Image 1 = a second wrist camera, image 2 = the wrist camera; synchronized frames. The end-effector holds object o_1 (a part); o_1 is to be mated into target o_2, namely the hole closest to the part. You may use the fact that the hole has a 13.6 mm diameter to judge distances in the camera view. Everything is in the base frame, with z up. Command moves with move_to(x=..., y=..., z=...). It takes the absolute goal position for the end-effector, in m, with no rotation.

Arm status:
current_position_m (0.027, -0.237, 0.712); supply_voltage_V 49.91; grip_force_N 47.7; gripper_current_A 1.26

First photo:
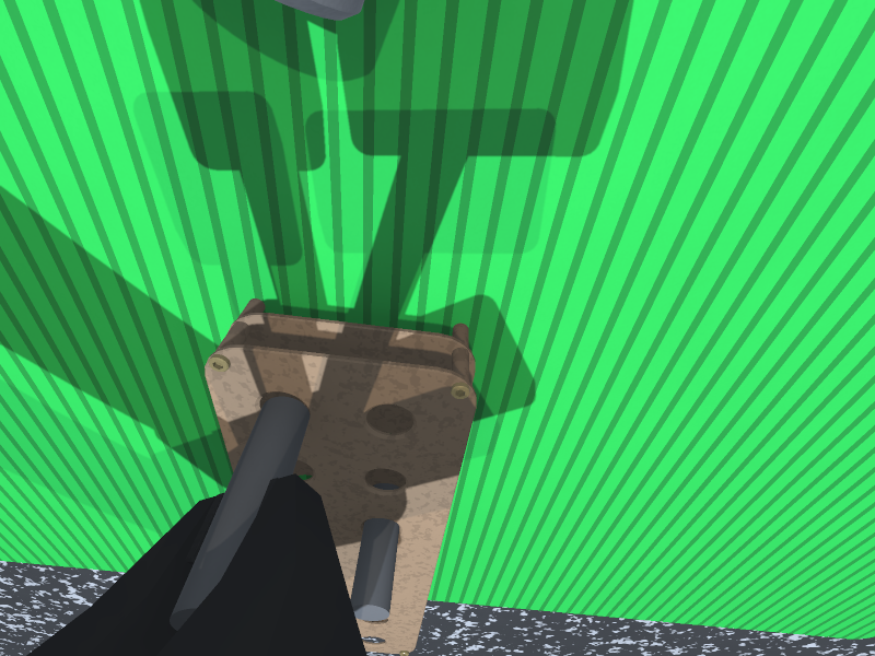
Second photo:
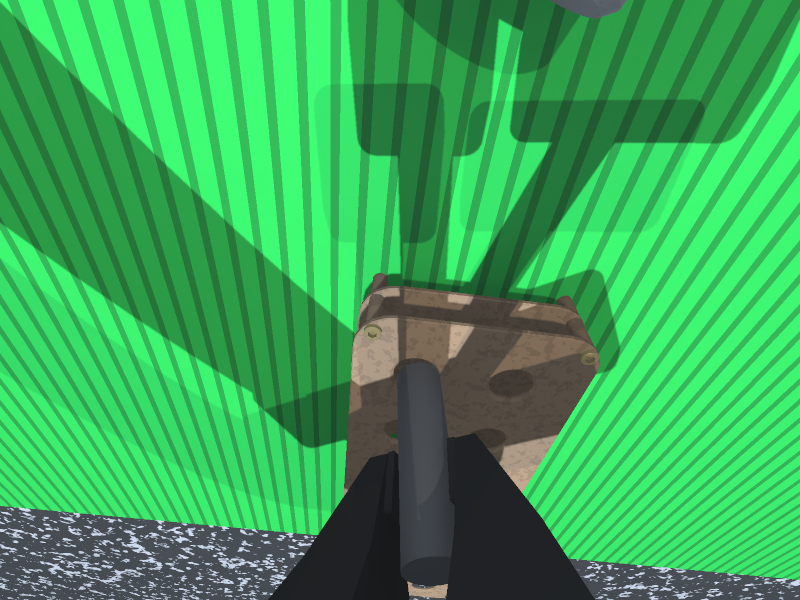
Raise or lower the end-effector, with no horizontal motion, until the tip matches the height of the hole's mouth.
move_to(x=0.027, y=-0.237, z=0.711)
